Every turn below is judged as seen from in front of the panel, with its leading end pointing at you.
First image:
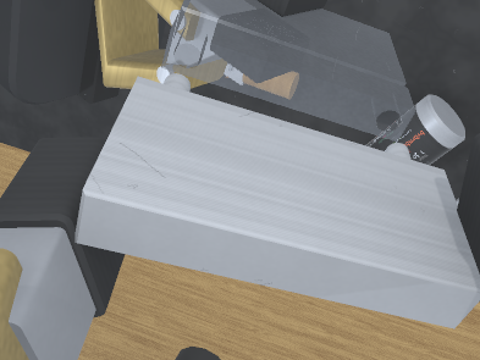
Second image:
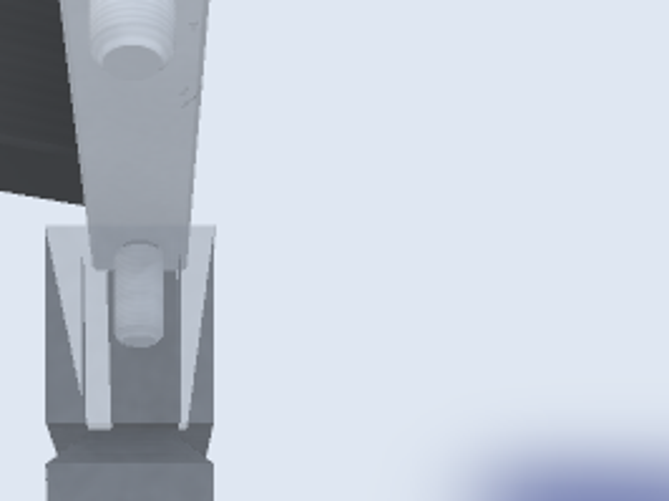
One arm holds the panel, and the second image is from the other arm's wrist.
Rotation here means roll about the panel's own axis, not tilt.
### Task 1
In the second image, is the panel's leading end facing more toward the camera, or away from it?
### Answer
toward
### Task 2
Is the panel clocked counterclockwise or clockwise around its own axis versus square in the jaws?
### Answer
counterclockwise
